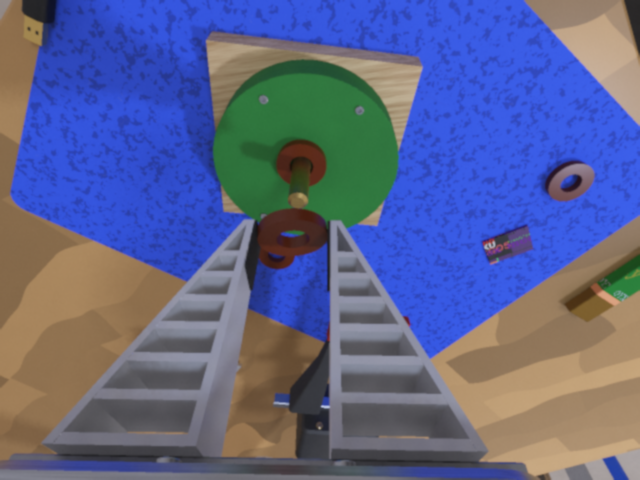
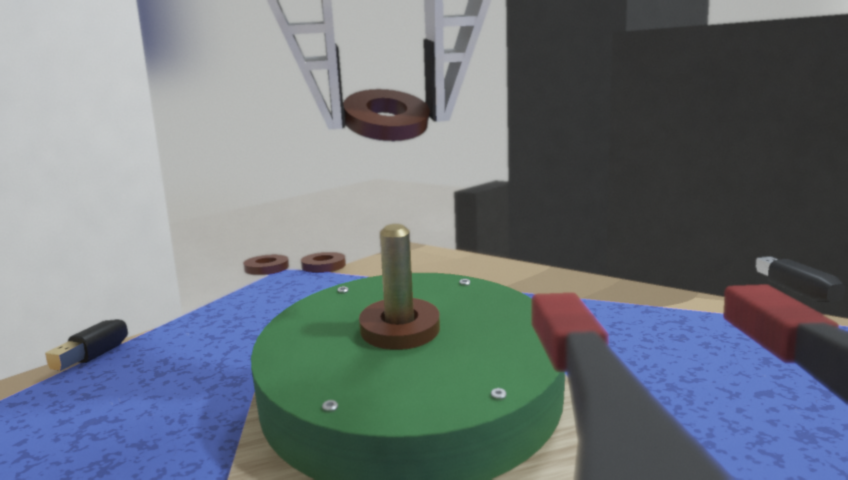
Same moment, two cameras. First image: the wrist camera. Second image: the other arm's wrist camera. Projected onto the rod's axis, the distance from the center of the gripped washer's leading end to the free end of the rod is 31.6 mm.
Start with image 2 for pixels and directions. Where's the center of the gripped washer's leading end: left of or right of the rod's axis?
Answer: left
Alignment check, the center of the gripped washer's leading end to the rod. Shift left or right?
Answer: right
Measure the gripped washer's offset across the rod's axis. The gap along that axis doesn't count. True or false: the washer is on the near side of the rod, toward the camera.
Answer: False
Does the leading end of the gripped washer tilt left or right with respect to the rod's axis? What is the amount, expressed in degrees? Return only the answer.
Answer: 7.3° left
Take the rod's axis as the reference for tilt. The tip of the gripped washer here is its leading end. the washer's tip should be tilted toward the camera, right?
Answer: yes
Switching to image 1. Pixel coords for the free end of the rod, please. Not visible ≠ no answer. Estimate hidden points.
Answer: (297, 202)
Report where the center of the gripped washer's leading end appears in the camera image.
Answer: (292, 227)
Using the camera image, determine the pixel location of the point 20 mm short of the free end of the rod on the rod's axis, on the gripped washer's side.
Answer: (294, 230)
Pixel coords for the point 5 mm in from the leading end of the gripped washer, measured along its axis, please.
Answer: (293, 238)
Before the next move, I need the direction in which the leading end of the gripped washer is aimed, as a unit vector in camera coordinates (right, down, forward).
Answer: [-0.08, -0.86, 0.50]
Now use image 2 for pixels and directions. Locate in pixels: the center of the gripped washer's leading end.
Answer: (385, 122)
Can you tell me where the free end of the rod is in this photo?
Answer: (394, 227)
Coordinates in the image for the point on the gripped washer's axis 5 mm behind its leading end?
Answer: (386, 107)
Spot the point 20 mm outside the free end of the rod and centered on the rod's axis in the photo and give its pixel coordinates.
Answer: (390, 166)
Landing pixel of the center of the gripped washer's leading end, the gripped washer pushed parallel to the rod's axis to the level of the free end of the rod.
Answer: (391, 214)
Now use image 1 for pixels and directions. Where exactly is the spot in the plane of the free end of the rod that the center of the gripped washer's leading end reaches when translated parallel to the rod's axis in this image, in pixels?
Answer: (297, 182)
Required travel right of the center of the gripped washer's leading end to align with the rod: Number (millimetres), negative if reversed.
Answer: +1
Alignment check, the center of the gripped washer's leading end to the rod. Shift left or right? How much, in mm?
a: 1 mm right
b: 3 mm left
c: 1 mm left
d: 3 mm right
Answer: a
